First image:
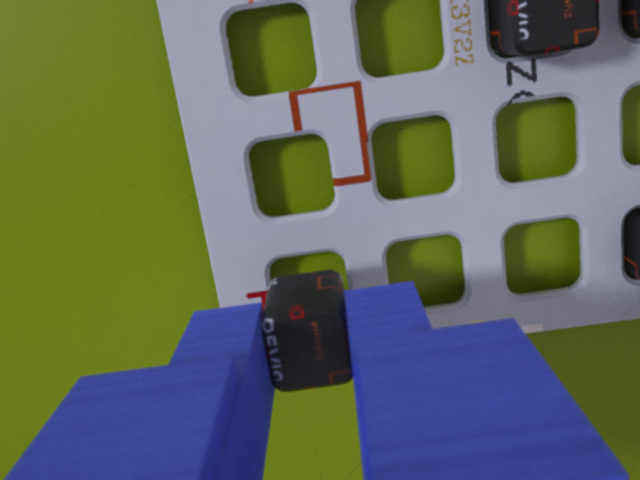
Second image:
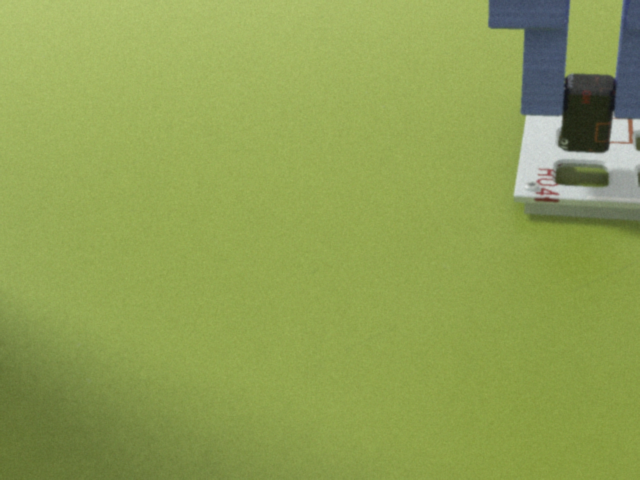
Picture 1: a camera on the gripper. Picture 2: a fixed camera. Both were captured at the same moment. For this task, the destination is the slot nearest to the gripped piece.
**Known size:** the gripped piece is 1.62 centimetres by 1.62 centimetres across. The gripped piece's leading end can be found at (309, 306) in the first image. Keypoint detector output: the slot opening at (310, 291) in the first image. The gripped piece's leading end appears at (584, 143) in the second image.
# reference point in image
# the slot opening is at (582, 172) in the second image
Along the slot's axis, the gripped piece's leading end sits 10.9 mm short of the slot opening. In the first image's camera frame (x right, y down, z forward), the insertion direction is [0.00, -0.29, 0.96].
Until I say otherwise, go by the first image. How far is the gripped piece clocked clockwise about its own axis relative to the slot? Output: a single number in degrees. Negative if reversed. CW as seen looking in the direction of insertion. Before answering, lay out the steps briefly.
Across its leading end, its midline runs from (276, 310) to (341, 301)
Matched to the slot, that would run from (276, 310) to (341, 301)
So it's rolled about 0°
Answer: 0

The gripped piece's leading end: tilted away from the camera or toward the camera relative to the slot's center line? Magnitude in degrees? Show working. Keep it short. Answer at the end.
Leading end at (309, 306)
20 mm back along its center line: (308, 347)
If it were straight, that would be at (307, 347)
The difference has a component of 0.1 px toward the camera
At about 4.8 px/mm, that's 0.1 / 4.8 = 0.0 mm
Its rear end leans asin(0.0 / 20) = 0° that way
Answer: 0°

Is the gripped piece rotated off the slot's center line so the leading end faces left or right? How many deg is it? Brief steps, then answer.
Leading end at (309, 306)
20 mm back along its center line: (308, 347)
If it were straight, that would be at (307, 347)
The difference has a component of 1.1 px right
At about 5.29 px/mm, that's 1.1 / 5.29 = 0.2 mm
Its rear end leans asin(0.2 / 20) = 1° that way, so its leading end points left
Answer: left, 1°

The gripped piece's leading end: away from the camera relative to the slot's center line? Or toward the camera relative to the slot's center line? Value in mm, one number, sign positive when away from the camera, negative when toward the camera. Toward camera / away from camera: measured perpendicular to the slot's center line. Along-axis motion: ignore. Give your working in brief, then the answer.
The first image: leading end at (309, 306), slot at (310, 291)
The second image: leading end at (584, 143), slot at (582, 172)
Let g be the gap along the axis, d the offset away from the first image's camera, and s the offset to the right in the first image
s ≈ -0.2 mm
In the first image it looks 3.2 mm out along the axis: 0.37 g + 0.93 d = 3.2
In the second image it looks 10.1 mm out along the axis: 0.88 g - 0.46 d - 0.07 s = 10.1
Solving: g = 11.0 mm, d = -0.9 mm
Answer: -0.9

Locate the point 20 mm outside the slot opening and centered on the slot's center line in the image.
(309, 327)

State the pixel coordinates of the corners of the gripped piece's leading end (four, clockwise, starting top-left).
(271, 280), (336, 271), (345, 331), (282, 340)

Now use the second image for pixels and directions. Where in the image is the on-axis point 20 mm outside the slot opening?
(586, 120)

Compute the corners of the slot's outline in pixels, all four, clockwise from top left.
(556, 159), (608, 162), (609, 186), (554, 183)

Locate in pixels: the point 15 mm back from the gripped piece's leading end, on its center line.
(588, 102)

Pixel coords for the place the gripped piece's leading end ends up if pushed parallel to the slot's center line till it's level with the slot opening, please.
(582, 171)

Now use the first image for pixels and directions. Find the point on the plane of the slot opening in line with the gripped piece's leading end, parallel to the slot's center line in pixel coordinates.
(309, 288)
